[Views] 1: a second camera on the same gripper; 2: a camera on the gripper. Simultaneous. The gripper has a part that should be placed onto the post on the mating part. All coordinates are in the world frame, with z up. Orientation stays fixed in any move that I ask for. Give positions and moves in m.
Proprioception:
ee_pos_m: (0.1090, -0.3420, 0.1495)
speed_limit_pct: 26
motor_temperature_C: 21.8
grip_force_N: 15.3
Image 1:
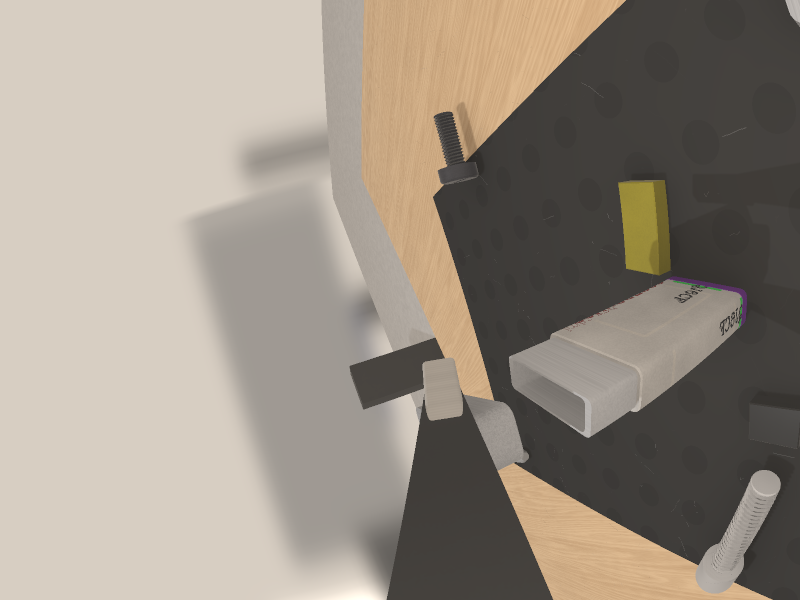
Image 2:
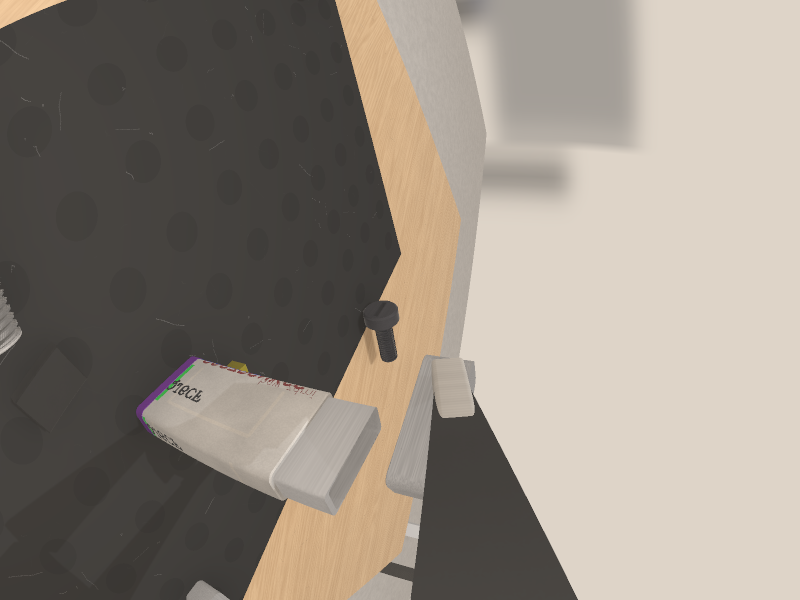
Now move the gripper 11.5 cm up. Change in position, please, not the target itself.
(0.0000, 0.0000, 0.1150)

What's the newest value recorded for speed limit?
26%
